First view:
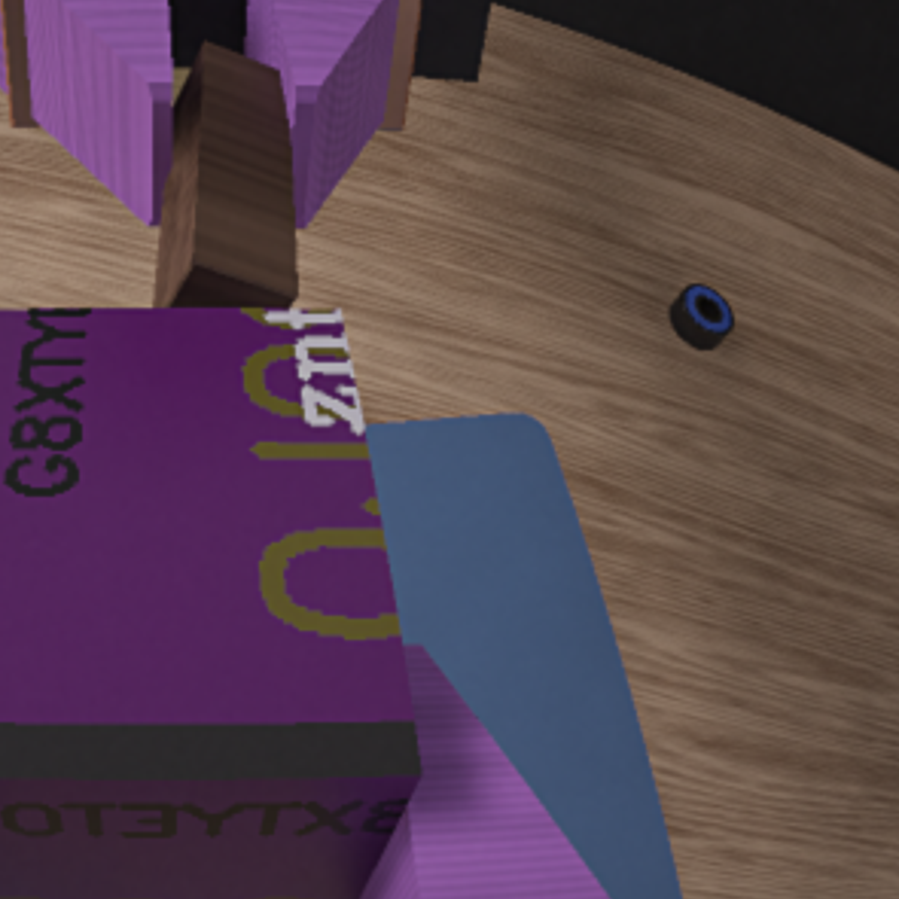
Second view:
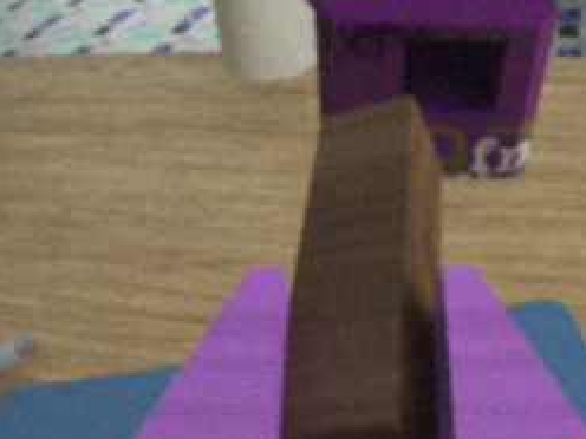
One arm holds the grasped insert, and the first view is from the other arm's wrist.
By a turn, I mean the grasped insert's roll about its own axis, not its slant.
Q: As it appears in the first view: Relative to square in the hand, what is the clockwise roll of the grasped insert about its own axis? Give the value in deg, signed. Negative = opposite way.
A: 21.0
